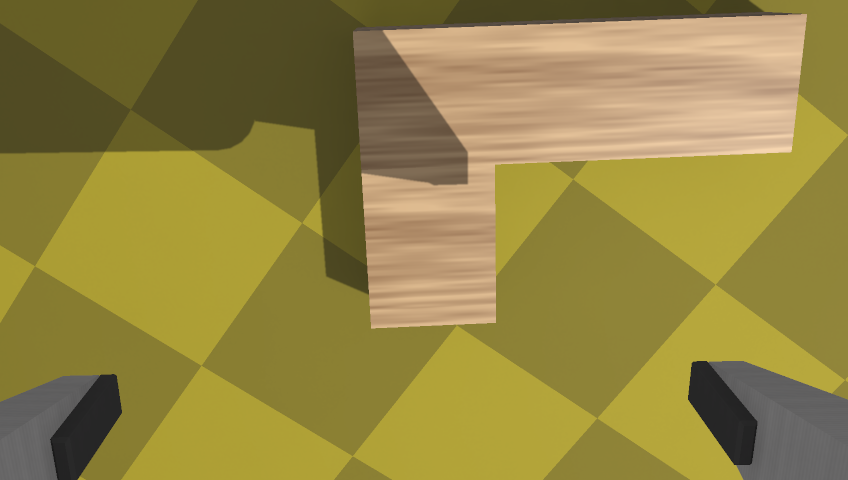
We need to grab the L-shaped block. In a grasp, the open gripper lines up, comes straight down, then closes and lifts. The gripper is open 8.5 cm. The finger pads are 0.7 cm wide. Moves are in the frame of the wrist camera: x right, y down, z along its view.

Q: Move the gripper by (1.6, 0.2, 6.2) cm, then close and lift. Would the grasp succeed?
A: No

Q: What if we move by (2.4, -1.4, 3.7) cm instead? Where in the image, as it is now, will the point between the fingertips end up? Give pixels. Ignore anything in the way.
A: (530, 278)

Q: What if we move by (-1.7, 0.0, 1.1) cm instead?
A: (302, 373)
